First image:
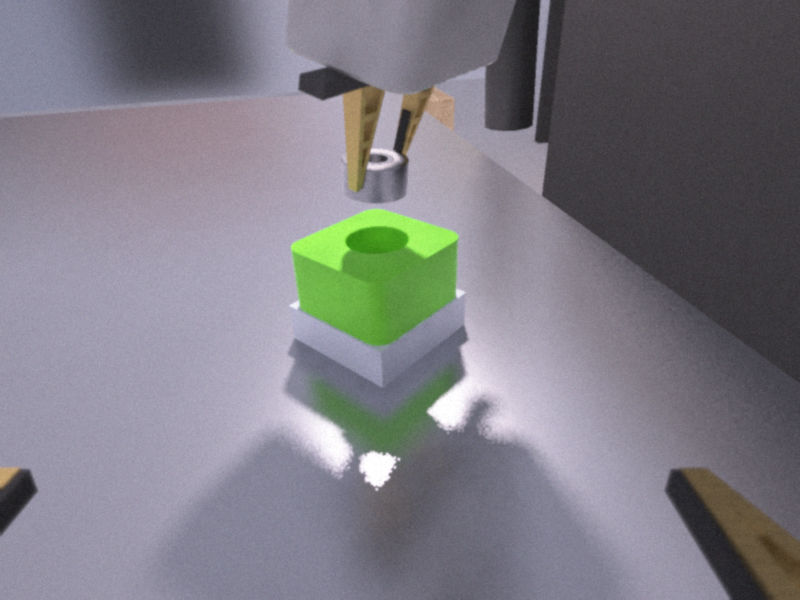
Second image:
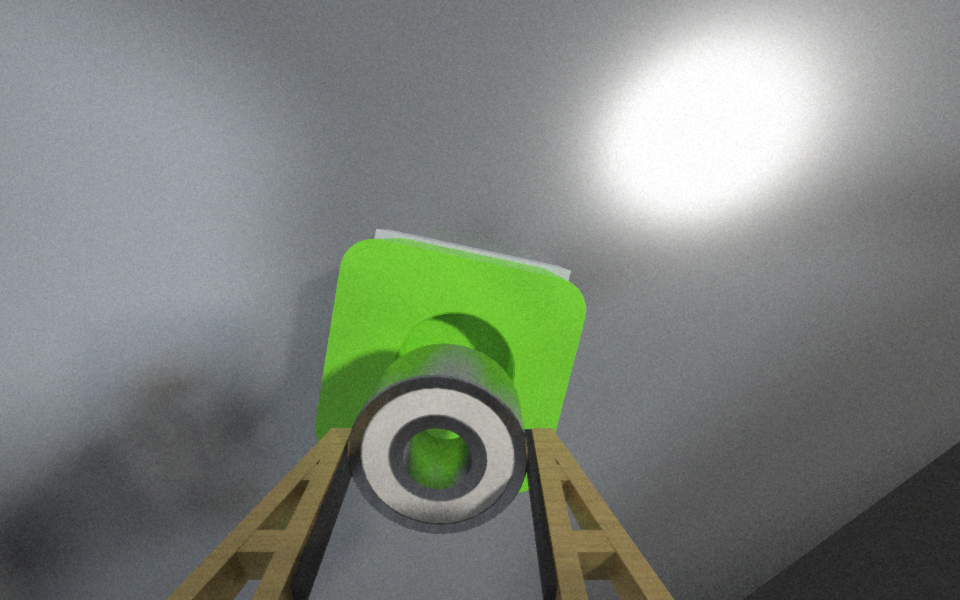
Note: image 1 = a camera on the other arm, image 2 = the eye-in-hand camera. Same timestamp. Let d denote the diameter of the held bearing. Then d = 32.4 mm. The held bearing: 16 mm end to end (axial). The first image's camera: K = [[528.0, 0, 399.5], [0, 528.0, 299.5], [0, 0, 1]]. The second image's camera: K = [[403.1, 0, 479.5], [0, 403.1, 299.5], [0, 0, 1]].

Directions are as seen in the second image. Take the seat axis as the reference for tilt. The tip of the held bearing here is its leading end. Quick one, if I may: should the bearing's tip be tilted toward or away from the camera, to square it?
Away
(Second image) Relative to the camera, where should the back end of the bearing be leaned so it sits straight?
Toward the camera
